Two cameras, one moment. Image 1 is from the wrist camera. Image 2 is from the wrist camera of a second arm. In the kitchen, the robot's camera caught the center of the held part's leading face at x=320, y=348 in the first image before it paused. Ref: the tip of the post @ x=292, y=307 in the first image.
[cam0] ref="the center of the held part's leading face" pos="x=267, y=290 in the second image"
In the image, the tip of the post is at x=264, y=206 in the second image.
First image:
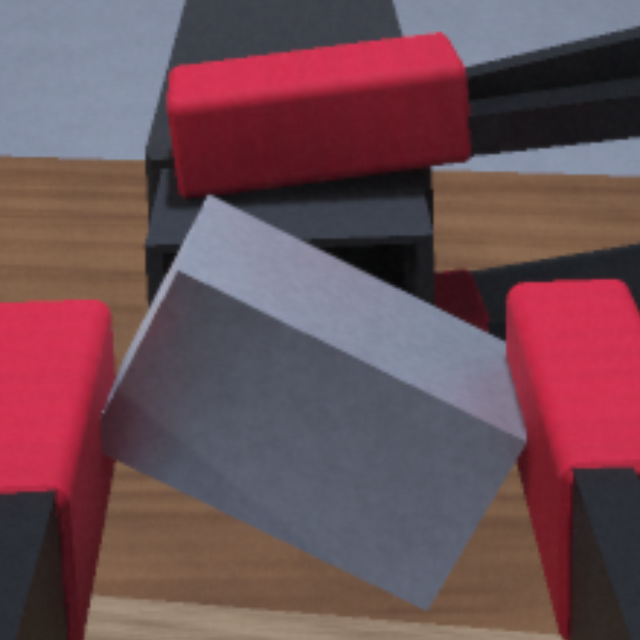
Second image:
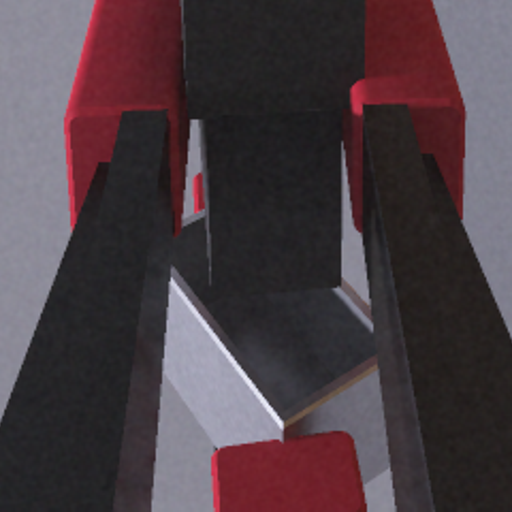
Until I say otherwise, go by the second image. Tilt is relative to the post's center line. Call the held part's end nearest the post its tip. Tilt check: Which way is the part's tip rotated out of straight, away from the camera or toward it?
The tip is rotated 5° toward the camera.
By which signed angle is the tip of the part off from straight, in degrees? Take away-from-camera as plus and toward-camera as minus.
-5°
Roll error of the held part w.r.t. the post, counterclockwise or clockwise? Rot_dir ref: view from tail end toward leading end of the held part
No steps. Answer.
clockwise
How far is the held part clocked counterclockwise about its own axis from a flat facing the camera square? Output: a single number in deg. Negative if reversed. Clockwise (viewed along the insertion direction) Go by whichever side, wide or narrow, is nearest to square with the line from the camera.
-34
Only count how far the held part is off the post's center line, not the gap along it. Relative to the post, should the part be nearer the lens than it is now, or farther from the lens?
Farther
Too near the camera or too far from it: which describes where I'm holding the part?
Too near the camera.
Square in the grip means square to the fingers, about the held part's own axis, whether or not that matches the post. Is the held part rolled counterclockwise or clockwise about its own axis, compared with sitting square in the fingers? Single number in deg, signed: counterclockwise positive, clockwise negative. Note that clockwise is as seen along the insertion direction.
-28
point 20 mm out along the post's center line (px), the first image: x=292, y=429
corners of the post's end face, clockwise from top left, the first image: x=144, y=245, x=433, y=234, x=435, y=368, x=152, y=379
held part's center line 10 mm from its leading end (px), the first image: x=310, y=412
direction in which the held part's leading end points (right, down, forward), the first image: [0.05, -0.23, 0.97]
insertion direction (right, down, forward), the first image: [-0.04, -0.22, 0.97]
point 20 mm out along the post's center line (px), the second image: x=266, y=375
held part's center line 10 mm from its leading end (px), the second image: x=267, y=367
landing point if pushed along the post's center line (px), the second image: x=266, y=221
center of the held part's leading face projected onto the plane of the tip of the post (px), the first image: x=318, y=306
